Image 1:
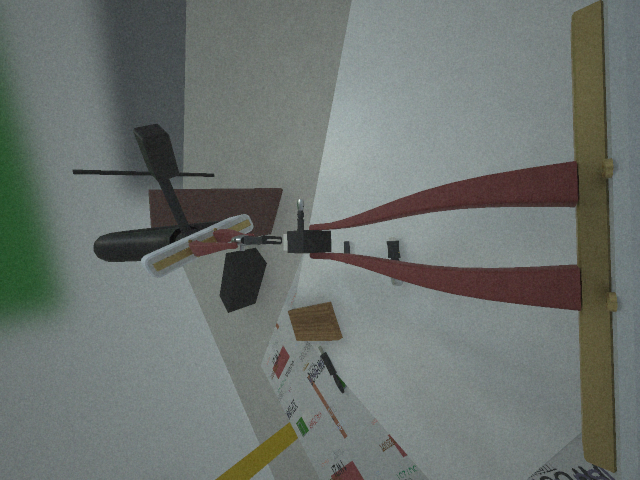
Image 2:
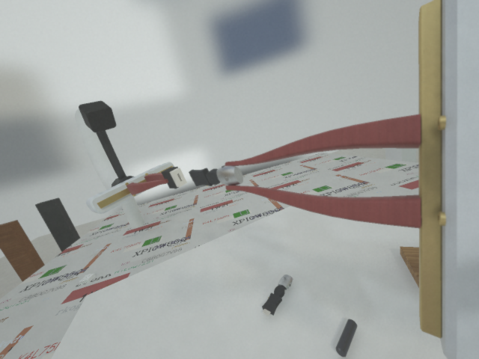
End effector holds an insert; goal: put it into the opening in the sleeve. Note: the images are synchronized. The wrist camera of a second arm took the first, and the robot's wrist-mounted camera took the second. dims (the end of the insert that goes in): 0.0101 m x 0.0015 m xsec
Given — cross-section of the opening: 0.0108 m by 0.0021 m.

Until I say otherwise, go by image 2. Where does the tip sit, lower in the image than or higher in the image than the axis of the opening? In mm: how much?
lower, 1 mm
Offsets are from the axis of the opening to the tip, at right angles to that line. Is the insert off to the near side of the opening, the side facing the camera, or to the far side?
near
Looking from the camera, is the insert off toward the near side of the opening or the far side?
Near side
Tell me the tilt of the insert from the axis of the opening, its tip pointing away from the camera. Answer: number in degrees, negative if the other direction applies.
1
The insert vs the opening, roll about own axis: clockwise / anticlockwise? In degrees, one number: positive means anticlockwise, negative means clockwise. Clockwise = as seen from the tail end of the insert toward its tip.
3
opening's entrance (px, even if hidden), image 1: x=295, y=241
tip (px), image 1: x=276, y=240
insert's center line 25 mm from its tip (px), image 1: x=260, y=240
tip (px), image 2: x=191, y=178
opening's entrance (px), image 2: x=179, y=177
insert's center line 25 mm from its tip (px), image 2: x=206, y=177
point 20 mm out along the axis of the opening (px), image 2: x=189, y=177
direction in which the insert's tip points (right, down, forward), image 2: [-0.72, 0.03, 0.69]
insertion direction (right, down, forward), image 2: [-0.74, 0.00, 0.67]
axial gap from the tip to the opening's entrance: 27 mm
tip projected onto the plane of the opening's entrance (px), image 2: x=178, y=178
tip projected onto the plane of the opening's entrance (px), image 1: x=295, y=239
